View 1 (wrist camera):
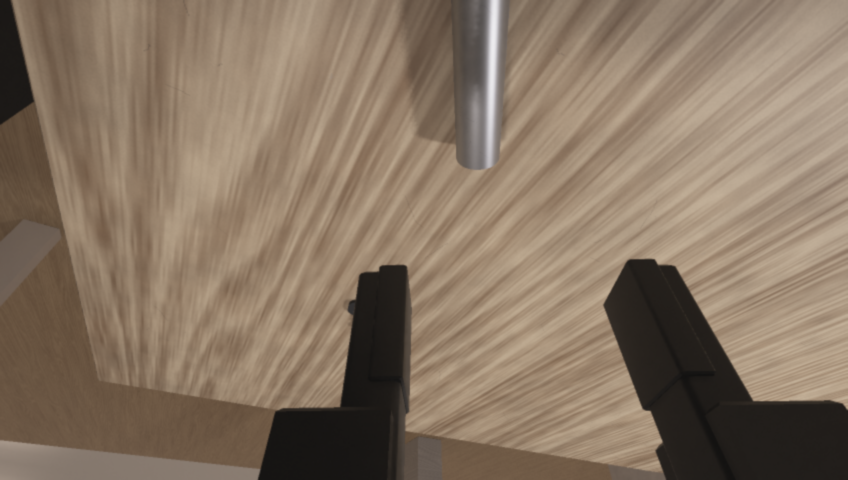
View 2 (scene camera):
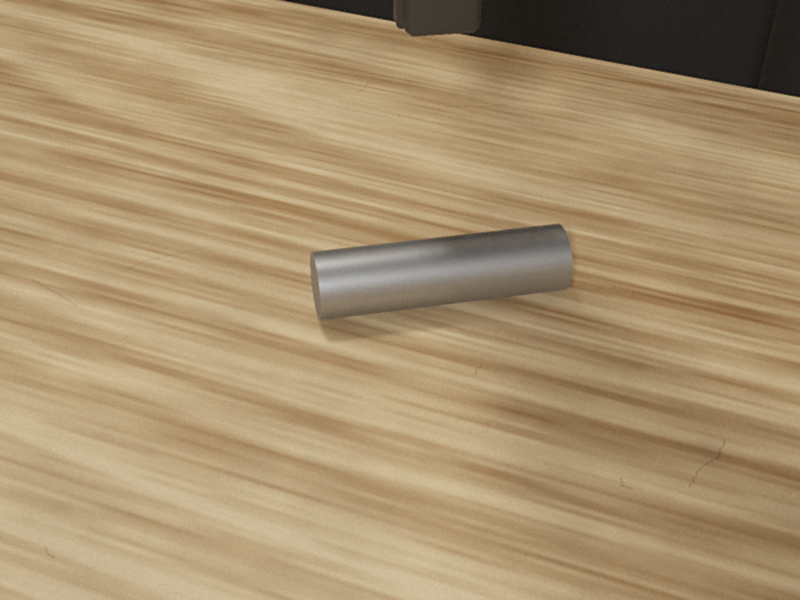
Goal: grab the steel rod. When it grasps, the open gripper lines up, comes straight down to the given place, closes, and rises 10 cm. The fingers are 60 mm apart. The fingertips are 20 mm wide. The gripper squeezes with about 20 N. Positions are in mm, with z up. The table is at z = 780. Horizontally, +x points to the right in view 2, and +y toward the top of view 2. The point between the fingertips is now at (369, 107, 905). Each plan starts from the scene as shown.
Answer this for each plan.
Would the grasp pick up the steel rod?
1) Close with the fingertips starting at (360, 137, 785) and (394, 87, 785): Yes.
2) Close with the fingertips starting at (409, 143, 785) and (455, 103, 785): No.
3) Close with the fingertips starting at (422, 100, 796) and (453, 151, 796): No.
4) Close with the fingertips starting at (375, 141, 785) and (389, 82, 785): Yes.
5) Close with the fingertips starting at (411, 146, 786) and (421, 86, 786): Yes.
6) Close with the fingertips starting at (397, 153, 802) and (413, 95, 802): No.
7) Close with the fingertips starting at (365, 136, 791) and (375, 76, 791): Yes.
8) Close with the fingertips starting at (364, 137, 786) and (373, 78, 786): Yes.
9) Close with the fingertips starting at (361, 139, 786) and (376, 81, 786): Yes.
